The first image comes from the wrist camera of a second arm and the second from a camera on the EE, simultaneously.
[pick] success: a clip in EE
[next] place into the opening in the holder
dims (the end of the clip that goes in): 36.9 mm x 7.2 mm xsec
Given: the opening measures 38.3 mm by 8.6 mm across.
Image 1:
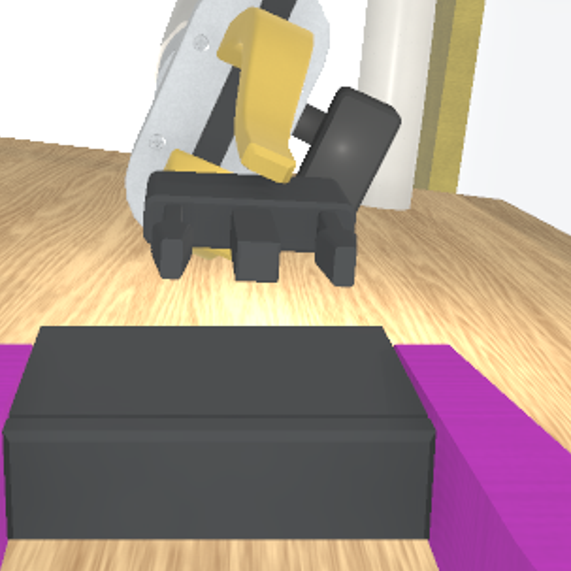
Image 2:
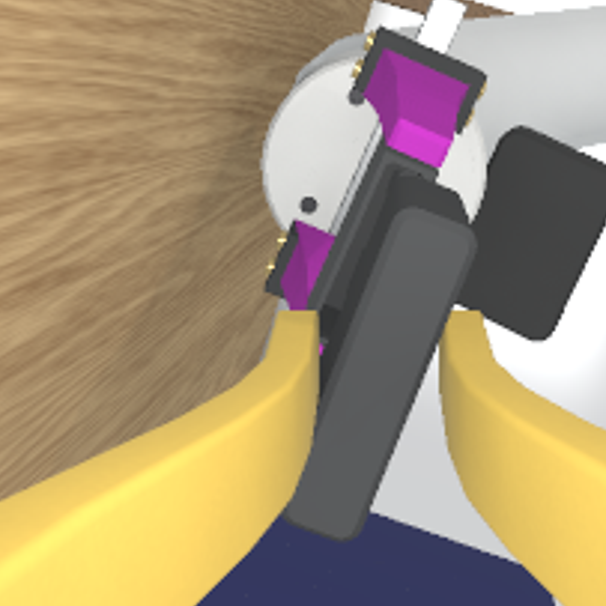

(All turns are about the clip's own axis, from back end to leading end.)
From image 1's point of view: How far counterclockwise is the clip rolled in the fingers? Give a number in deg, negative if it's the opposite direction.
21

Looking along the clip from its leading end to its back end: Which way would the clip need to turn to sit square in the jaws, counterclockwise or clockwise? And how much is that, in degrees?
clockwise, 21°

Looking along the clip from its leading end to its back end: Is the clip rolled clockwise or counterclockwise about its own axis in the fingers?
counterclockwise

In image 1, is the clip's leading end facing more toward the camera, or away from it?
toward

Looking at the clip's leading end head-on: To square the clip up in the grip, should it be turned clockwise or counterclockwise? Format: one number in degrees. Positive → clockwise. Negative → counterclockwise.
21

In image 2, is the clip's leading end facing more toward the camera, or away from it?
away
